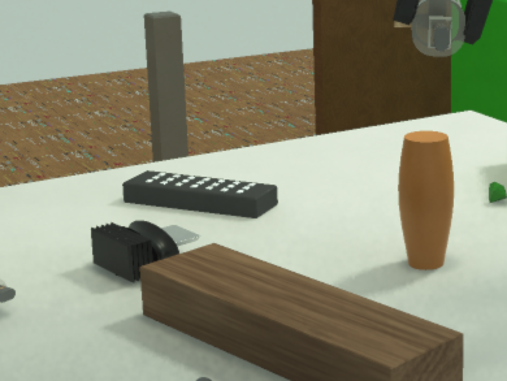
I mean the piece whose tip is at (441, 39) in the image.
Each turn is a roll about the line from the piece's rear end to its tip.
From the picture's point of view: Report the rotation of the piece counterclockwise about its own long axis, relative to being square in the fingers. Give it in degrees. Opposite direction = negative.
15

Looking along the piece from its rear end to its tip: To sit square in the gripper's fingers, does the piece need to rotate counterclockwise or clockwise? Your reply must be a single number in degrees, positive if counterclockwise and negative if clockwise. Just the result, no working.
15
